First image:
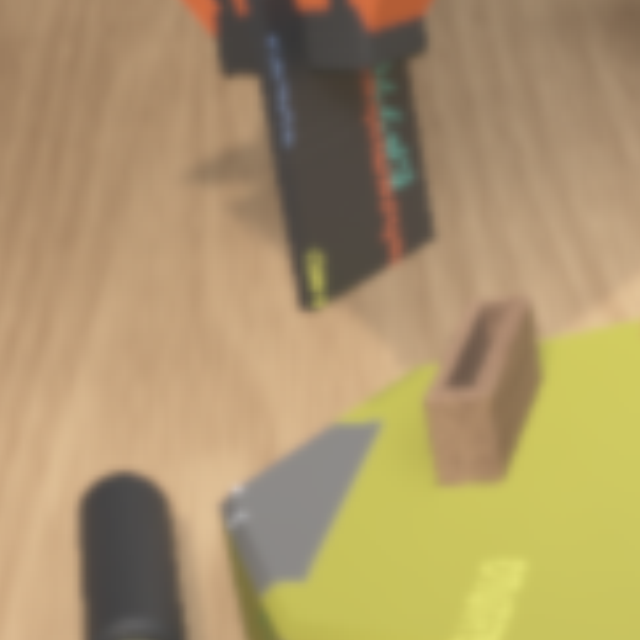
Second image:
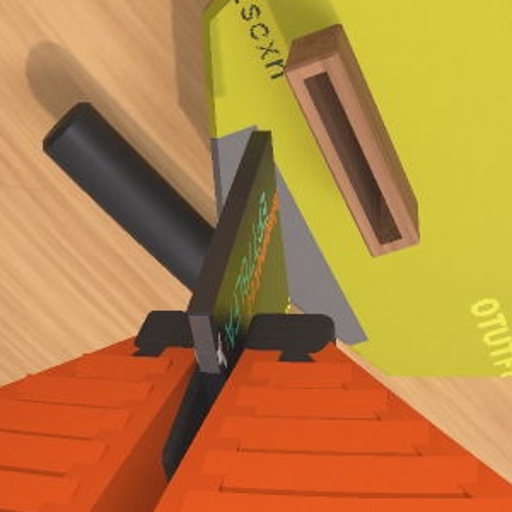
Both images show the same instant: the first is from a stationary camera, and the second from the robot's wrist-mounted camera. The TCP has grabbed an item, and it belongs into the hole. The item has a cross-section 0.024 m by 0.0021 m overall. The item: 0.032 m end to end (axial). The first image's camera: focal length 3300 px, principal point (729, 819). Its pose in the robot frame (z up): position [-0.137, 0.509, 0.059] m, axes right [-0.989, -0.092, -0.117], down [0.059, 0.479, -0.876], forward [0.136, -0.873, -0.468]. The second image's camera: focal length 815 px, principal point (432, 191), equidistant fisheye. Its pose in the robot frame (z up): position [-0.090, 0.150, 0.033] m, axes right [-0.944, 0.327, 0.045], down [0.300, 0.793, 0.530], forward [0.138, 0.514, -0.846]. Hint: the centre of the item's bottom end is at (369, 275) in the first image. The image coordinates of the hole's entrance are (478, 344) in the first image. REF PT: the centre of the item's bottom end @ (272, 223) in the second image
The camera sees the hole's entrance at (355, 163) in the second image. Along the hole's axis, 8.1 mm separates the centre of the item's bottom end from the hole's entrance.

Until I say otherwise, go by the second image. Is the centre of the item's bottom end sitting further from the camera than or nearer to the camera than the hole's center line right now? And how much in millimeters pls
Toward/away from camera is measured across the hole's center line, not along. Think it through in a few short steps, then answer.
The second image: leading end at (272, 223), hole at (355, 163)
The first image: leading end at (369, 275), hole at (478, 344)
Let g be the gap along the axis, d the offset away from the second image's camera, and s the offset to the right in the second image
s ≈ -8.7 mm
In the second image it looks 7.6 mm out along the axis: 0.5 g + 0.86 d + 0.08 s = 7.6
In the first image it looks 8.4 mm out along the axis: 0.94 g - 0.24 d - 0.22 s = 8.4
Solving: g = 8.2 mm, d = 4.9 mm
Final answer: further, 4.9 mm
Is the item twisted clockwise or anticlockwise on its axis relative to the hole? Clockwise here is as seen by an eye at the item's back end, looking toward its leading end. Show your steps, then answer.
Across its leading end, its midline runs from (263, 223) to (281, 223)
Matched to the hole, that would run from (264, 226) to (280, 221)
So it's rolled about 19° clockwise
Final answer: clockwise
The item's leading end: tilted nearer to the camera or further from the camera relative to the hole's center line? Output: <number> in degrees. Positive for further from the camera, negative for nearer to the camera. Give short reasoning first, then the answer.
If it were straight, the item would be seen about 35° from end-on
It's seen about 33° from end-on
Its back end leans 35 - 33 = 2° nearer to the camera, so its leading end points further from the camera
Final answer: 2
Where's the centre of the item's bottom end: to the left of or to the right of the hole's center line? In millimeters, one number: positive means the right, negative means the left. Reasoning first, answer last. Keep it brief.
Leading end at (272, 223), hole at (355, 163)
Gap along the axis ≈ 8.1 mm
Pushed straight in, it lands at (279, 186)
Its miss has a component of 71.0 px to the left
Scale that way ≈ 8.15 px/mm
Offset = 71.0 / 8.15 = 8.7 mm
Final answer: -8.7
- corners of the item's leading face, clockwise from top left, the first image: (299, 312), (419, 240), (436, 240), (317, 313)
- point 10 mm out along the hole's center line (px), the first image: (463, 250)
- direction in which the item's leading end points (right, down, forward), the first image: [0.11, 0.90, 0.43]
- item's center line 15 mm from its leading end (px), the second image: (252, 303)
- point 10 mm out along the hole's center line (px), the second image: (351, 208)
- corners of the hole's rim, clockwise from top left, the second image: (302, 79), (327, 70), (402, 238), (380, 245)
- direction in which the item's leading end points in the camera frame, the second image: [-0.03, -0.50, 0.87]
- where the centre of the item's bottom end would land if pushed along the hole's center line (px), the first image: (383, 351)
